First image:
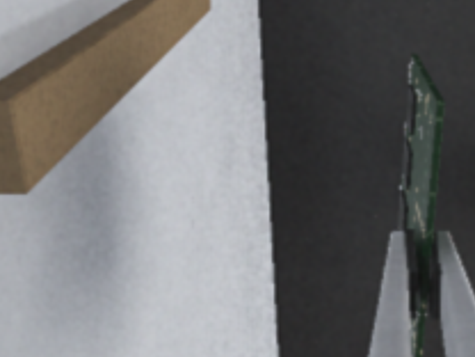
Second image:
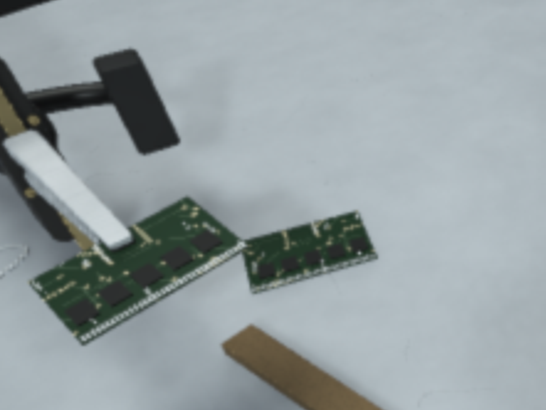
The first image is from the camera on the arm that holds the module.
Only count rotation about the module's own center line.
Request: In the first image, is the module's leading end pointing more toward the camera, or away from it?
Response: Away
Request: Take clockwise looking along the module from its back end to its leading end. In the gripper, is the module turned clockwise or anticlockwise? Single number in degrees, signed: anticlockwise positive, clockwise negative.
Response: -4
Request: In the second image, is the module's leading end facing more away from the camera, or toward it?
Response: Toward
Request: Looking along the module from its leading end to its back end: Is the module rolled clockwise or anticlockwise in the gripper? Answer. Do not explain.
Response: Anticlockwise
